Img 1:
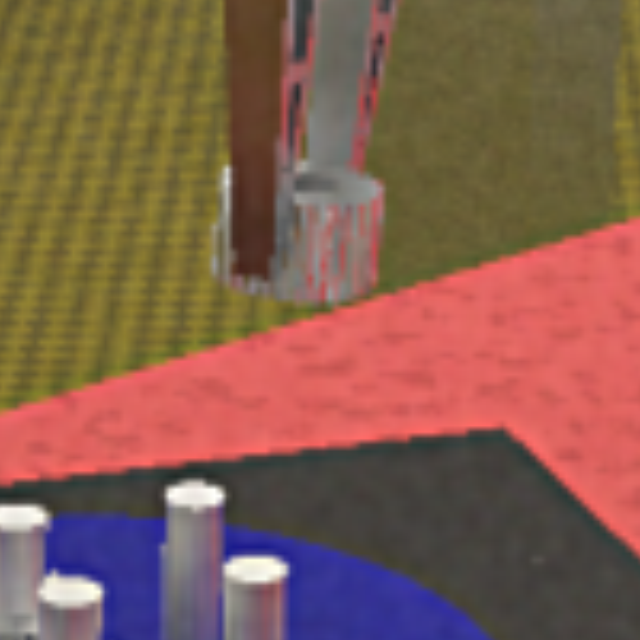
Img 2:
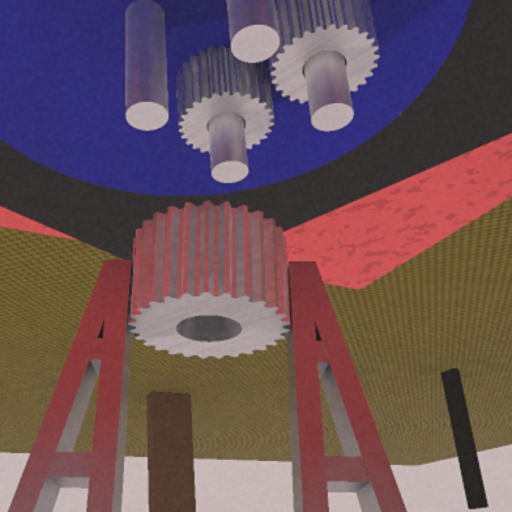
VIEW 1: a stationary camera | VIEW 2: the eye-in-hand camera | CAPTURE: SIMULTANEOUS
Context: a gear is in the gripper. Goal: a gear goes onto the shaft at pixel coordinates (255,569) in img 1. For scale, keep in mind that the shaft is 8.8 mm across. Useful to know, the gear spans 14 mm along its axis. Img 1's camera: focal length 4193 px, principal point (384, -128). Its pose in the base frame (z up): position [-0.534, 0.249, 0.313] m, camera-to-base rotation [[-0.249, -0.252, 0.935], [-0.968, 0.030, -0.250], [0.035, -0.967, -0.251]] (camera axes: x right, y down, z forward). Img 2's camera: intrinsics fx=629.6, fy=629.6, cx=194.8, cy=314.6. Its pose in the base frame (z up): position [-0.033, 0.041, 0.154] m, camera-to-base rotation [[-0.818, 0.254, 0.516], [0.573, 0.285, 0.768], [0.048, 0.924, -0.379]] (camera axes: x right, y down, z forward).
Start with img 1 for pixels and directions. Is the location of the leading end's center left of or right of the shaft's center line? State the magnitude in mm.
Right, 4.1 mm
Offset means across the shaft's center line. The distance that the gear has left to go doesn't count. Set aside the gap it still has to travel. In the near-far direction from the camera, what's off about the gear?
It's too far from the camera.
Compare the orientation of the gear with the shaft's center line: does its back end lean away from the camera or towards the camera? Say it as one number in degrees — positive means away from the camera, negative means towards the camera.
3
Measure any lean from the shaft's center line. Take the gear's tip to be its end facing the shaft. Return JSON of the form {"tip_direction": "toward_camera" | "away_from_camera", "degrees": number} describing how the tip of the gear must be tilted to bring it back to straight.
{"tip_direction": "away_from_camera", "degrees": 3}
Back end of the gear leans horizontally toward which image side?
Right
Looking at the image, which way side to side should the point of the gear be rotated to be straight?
Right
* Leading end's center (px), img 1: (293, 278)
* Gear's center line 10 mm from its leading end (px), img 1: (300, 210)
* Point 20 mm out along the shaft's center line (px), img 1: (259, 438)
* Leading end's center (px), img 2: (209, 245)
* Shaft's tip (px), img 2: (255, 44)
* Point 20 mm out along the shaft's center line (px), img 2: (265, 135)
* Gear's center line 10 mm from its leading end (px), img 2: (209, 303)
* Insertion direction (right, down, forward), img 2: [-0.05, -0.92, 0.38]
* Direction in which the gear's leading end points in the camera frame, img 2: [0.02, -0.91, 0.42]
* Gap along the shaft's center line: 40.6 mm
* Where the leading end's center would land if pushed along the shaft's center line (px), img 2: (197, 45)
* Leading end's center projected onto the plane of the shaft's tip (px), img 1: (285, 542)
